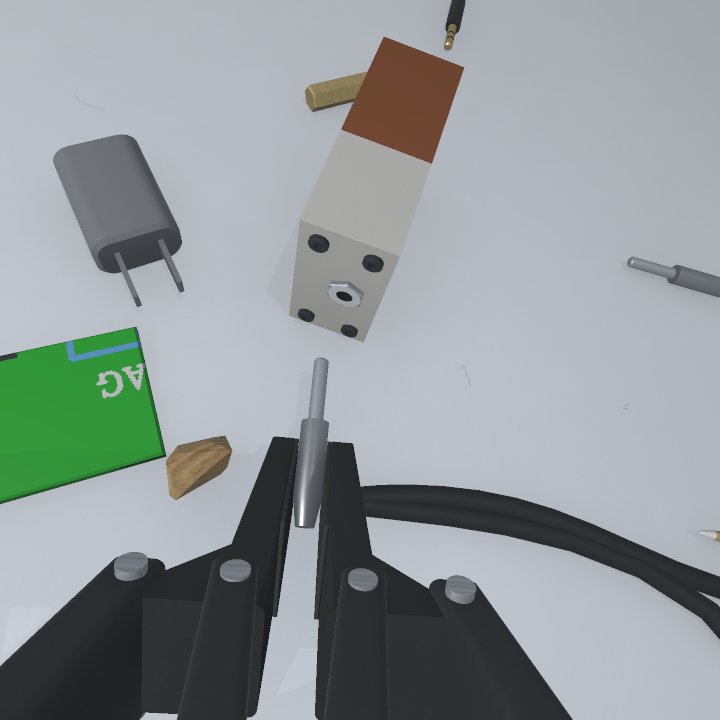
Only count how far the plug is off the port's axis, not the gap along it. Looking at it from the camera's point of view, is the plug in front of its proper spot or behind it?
behind
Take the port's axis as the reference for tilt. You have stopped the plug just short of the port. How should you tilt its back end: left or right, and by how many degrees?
Left, 14°
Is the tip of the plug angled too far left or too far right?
Too far left
